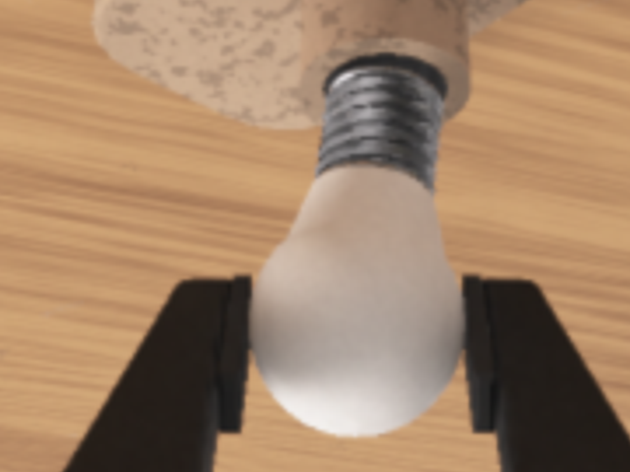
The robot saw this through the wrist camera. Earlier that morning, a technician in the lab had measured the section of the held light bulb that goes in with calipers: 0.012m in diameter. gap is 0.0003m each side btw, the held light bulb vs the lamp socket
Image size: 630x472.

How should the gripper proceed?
Tilt the held light bulb's rear end 7 degrees right, pivoting on its leading end. Then push it straight in.

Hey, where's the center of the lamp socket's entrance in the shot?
(385, 89)

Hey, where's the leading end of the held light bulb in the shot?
(385, 98)

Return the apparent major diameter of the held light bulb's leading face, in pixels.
114

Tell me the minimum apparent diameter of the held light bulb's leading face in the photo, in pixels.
66

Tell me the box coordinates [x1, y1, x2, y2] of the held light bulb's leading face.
[328, 63, 442, 130]

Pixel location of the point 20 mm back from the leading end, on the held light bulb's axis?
(362, 275)

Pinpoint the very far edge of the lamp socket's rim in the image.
(385, 124)

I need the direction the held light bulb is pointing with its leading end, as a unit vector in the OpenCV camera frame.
[0.12, -0.74, 0.67]

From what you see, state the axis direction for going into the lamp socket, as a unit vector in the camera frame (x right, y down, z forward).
[0.00, -0.75, 0.66]

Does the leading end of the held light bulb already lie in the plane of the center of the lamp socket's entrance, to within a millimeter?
Yes

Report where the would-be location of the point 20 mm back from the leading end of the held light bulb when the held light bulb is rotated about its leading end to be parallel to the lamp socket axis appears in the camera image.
(388, 278)
